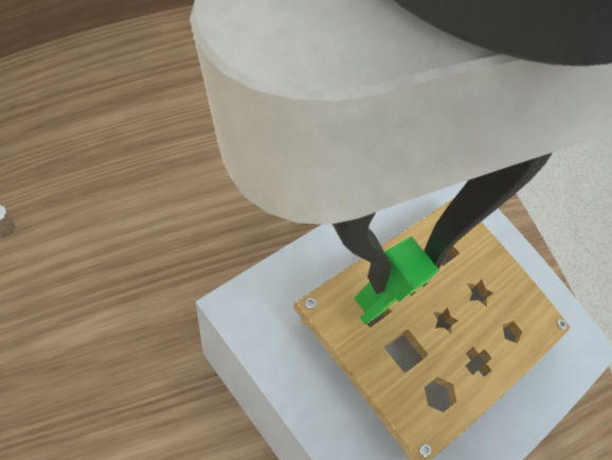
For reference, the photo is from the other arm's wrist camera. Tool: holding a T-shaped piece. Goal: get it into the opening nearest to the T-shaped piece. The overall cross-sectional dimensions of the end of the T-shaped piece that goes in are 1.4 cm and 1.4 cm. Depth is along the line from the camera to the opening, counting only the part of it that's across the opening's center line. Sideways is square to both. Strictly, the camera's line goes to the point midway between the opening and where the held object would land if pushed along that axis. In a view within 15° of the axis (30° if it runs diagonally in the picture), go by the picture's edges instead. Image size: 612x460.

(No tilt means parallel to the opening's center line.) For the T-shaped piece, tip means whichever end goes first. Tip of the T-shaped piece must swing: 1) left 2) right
2
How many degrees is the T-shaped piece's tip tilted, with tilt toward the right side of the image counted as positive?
-11.1°
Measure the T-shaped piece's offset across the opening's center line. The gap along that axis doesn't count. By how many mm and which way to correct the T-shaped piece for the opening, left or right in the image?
3.0 mm right
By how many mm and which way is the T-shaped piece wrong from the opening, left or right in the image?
3.0 mm left
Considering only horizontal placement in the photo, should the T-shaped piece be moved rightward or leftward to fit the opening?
It should be moved rightward.
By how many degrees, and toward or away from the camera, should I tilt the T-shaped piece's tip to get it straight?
11.1 degrees, away from the camera.
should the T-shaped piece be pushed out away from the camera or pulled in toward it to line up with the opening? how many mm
pushed out away from the camera, 6.0 mm
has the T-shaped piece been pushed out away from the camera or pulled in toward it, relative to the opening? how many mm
pulled in toward the camera, 6.0 mm
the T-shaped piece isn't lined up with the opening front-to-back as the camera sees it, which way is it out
forward, toward the camera
